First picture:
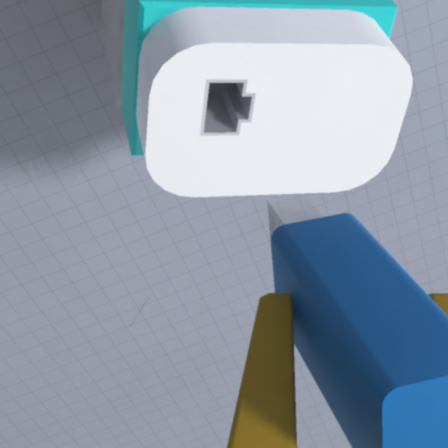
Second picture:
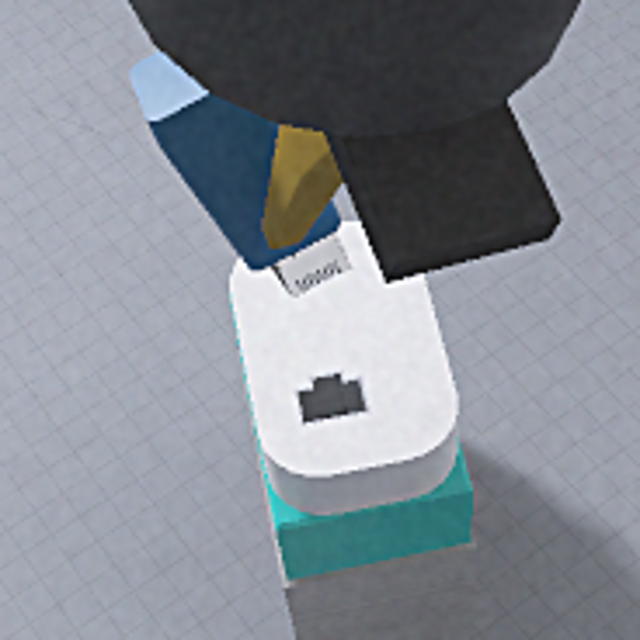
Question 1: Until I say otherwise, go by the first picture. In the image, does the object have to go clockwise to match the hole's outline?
Yes.
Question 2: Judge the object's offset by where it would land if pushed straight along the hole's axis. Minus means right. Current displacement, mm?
-3.0 mm
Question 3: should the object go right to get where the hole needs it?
no
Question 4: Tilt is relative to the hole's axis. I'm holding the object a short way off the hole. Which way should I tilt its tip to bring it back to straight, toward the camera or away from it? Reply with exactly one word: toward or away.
toward
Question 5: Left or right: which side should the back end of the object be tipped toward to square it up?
Left
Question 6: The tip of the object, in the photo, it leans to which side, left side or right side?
left
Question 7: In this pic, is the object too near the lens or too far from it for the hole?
Too far
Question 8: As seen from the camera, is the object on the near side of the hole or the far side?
far
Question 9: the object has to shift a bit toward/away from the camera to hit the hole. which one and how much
toward, 2.1 mm
